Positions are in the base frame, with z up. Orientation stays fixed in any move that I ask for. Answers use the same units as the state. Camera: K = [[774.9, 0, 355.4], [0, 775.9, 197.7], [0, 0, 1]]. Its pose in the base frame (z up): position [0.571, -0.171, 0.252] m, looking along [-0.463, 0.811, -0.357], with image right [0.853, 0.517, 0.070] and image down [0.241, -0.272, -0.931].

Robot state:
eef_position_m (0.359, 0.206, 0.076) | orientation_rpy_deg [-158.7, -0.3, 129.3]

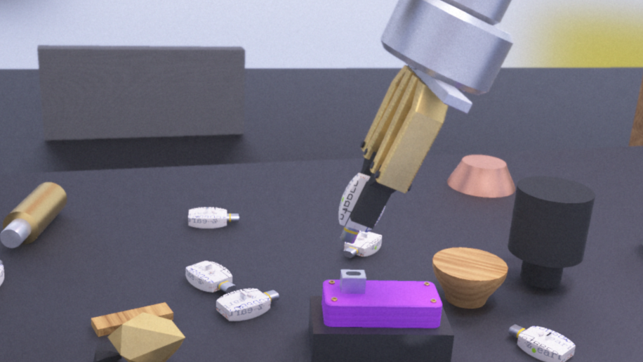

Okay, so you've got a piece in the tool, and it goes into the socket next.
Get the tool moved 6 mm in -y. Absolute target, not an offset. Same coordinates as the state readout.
(0.359, 0.200, 0.076)
